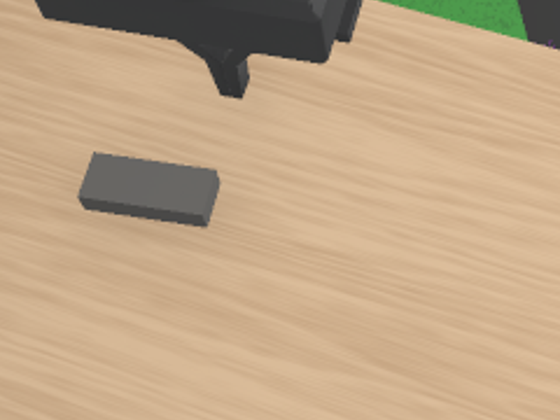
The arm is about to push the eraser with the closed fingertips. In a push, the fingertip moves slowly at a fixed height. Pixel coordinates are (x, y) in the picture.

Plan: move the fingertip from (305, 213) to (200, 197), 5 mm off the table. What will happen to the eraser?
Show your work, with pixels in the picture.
In the picture, it goes mostly left.
The center of mass is at (150, 189).
The push's line passes through the center of mass.
Pushing left, through the center of mass, slides it with almost no turn.
Answer: It slides along with almost no turn.
